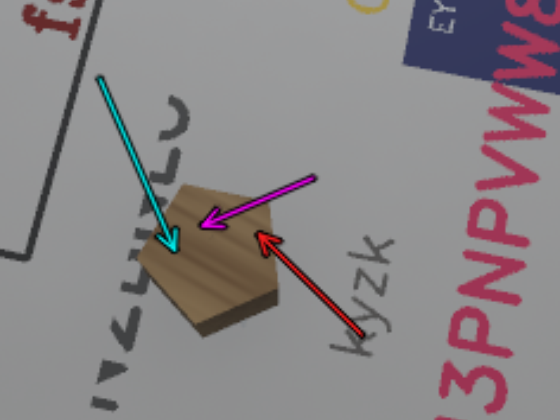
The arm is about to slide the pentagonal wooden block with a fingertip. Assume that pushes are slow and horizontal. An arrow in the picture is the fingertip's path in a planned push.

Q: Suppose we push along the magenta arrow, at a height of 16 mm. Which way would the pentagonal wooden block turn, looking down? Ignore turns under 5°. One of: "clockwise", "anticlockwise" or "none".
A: anticlockwise
